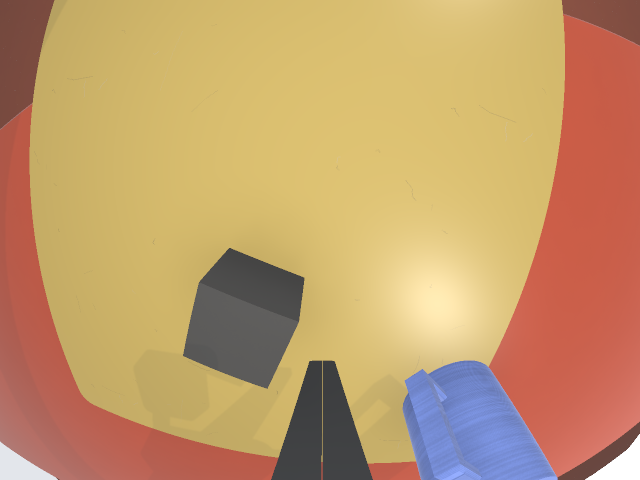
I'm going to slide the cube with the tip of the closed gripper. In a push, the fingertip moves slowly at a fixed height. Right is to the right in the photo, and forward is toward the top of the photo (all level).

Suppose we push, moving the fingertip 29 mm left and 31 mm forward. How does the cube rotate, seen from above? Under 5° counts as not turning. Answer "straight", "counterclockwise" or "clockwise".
counterclockwise
